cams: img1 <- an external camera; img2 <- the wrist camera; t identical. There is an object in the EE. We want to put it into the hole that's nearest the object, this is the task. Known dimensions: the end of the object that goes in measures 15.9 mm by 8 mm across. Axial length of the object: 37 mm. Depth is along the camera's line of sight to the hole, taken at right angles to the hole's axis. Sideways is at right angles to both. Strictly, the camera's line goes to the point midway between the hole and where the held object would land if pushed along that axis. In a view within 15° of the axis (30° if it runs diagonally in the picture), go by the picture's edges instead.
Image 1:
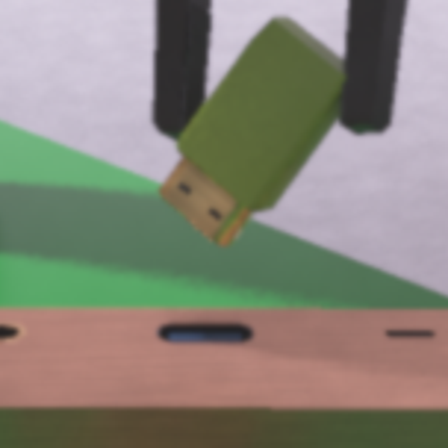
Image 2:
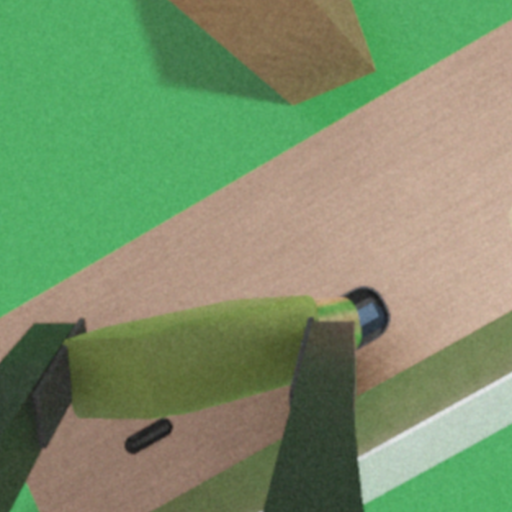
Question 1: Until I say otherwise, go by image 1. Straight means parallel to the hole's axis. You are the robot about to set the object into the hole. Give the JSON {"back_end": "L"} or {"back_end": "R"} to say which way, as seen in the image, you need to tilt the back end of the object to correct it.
{"back_end": "L"}

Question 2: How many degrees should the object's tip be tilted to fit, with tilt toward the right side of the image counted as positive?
34.1°

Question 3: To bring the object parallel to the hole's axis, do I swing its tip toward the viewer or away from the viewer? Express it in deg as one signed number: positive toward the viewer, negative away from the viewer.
-1.5

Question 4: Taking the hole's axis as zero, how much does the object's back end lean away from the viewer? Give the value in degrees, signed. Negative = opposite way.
1.5

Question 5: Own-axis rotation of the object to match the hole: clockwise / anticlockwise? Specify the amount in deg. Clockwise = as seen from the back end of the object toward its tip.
anticlockwise, 26.5°

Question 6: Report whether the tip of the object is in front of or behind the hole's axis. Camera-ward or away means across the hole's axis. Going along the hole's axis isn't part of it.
behind

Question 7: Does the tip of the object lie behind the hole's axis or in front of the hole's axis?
behind

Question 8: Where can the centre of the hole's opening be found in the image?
[205, 333]

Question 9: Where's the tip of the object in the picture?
[194, 218]

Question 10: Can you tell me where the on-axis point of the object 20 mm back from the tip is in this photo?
[260, 127]

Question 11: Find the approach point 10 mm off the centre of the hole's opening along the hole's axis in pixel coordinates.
[205, 279]

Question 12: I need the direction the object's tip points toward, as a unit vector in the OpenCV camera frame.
[-0.56, 0.81, 0.16]

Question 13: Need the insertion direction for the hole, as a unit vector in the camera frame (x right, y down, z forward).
[0.00, 0.98, 0.20]

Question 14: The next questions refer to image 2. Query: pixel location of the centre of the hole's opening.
[339, 328]

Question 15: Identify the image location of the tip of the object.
[322, 325]

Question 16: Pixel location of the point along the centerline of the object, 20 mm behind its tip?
[214, 352]

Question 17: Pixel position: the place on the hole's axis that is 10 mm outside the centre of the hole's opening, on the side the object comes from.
[320, 320]

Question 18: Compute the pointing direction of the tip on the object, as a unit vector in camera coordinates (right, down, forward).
[0.63, -0.20, 0.75]

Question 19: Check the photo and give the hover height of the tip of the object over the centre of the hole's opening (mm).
19.9 mm

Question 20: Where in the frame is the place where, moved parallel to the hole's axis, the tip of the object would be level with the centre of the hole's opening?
[359, 340]

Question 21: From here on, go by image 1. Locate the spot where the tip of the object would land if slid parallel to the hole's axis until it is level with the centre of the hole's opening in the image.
[193, 325]

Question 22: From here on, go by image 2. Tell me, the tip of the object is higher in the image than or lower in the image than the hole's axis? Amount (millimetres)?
lower, 0.6 mm
